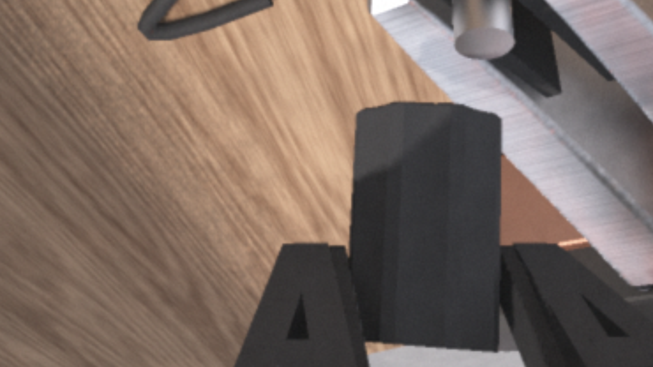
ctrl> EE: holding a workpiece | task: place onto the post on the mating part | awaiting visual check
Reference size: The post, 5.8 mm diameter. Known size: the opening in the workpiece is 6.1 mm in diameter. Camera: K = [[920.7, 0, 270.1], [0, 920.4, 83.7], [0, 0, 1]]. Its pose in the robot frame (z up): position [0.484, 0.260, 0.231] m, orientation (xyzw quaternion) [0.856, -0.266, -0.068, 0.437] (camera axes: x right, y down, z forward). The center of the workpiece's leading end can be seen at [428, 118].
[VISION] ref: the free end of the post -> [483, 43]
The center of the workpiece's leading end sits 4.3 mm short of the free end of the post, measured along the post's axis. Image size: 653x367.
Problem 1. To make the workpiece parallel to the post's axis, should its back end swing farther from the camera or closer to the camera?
Closer
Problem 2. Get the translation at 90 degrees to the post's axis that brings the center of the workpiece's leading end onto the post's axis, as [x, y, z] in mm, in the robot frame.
[7.7, 4.5, 1.7]
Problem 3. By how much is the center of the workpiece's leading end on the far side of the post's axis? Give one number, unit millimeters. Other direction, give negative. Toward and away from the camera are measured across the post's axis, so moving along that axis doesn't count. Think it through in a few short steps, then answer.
Leading end at [428, 118], post at [483, 43]
Gap along the axis ≈ 4.3 mm
Pushed straight on, it lands at [427, 82]
Its miss has a component of 36.3 px farther from the camera
Scale that way ≈ 5.22 px/mm
Offset = 36.3 / 5.22 = 7.0 mm
So: 7.0
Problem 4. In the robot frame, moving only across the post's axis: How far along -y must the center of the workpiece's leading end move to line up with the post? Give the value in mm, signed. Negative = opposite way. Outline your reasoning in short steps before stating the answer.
Move right ≈ 5.8 mm, along [0.92, -0.34, 0.20]
Move farther from the camera ≈ -7.0 mm, along [-0.33, -0.94, -0.08]
y: 5.8 × -0.34 + -7.0 × -0.94 = 4.6 mm
So: -4.6
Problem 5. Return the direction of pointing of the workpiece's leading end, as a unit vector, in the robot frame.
[0.36, 0.24, -0.90]
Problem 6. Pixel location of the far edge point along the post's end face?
[483, 59]
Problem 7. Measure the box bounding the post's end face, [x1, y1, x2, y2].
[454, 27, 514, 59]
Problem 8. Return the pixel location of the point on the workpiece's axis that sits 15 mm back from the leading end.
[423, 265]
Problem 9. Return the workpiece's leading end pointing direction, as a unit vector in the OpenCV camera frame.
[0.08, -0.96, 0.26]
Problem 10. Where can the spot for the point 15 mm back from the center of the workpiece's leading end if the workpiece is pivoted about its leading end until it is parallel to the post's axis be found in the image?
[431, 256]
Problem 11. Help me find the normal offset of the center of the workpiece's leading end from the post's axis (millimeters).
9.1
